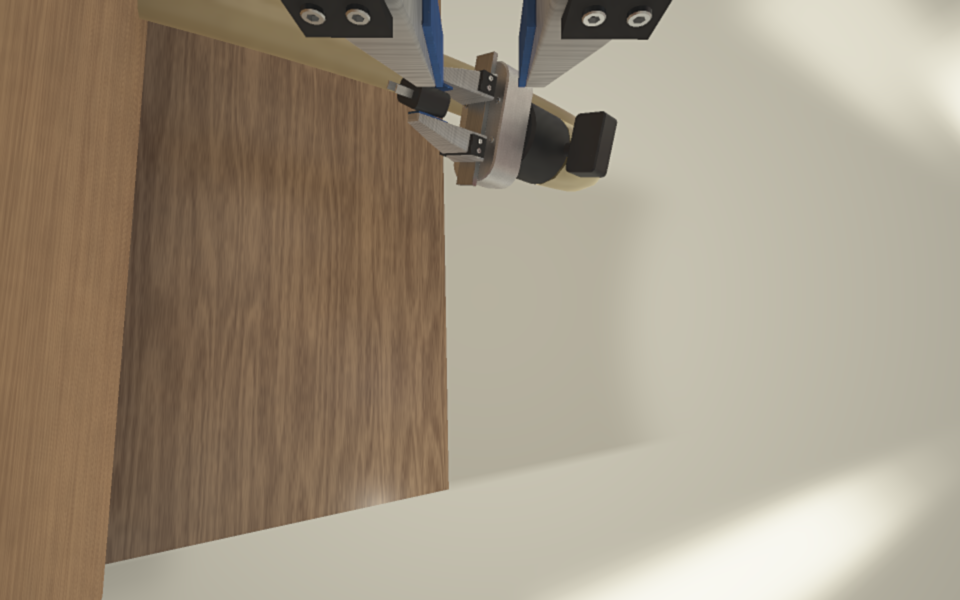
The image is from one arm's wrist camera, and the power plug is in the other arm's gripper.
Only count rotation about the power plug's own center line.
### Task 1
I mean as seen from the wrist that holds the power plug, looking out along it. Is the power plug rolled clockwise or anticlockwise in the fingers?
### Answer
anticlockwise
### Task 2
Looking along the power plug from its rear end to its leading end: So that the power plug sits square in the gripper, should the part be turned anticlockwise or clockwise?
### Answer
clockwise
